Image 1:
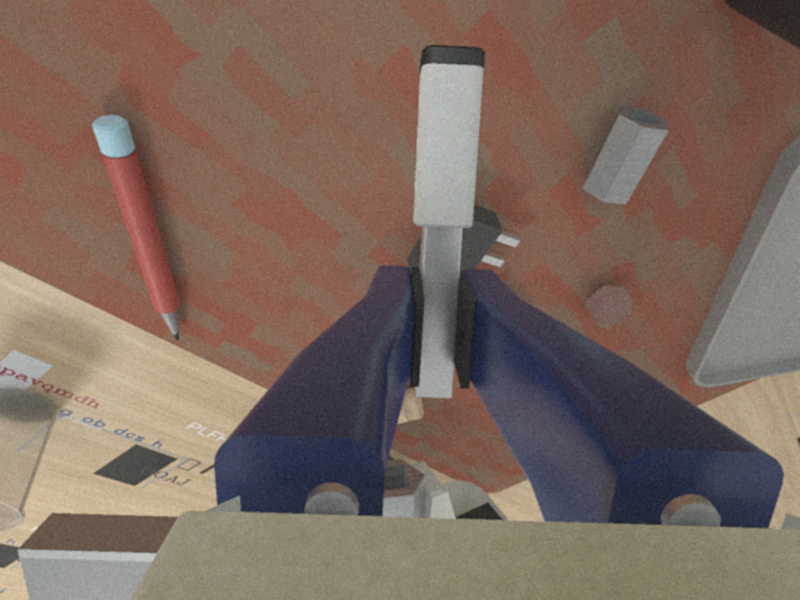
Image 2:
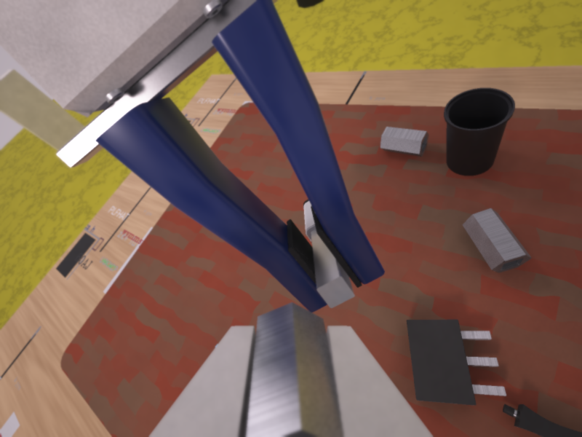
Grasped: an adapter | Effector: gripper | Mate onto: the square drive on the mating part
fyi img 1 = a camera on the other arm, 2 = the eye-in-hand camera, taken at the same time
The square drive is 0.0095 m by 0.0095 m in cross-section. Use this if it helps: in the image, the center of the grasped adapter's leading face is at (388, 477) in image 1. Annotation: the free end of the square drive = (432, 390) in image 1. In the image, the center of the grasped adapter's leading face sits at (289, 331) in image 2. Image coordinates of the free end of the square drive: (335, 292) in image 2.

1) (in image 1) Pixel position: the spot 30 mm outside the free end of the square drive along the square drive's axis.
(426, 489)
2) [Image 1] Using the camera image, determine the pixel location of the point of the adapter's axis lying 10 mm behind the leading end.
(389, 511)
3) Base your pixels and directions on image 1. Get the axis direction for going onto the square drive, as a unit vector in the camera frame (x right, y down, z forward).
[0.04, -0.98, -0.20]
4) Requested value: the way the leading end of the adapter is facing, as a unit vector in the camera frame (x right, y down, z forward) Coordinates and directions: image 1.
[0.00, -0.97, -0.24]
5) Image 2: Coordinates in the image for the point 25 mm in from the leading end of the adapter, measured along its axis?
(294, 432)
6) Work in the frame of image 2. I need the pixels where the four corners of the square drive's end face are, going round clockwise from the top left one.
(316, 289), (341, 275), (355, 296), (330, 308)
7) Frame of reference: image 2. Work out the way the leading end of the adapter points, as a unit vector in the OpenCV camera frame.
[-0.04, -0.38, 0.92]
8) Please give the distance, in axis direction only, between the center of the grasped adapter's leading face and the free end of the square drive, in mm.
20.3 mm
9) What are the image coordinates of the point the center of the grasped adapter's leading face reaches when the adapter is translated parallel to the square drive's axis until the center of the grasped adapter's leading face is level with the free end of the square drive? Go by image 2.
(290, 286)
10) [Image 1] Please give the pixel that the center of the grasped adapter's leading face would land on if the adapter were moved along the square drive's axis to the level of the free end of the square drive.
(391, 404)
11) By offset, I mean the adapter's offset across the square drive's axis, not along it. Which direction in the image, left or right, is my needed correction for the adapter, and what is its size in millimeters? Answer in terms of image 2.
Right, 14.6 mm
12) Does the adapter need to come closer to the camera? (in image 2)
No.
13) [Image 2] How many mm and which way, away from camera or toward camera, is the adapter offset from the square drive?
4.0 mm toward the camera.
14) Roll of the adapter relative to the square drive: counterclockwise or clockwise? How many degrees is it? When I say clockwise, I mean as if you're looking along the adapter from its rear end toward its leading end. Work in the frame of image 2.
Clockwise, 8.3°
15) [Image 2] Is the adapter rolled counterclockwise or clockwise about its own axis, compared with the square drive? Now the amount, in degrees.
Clockwise, 8.3°
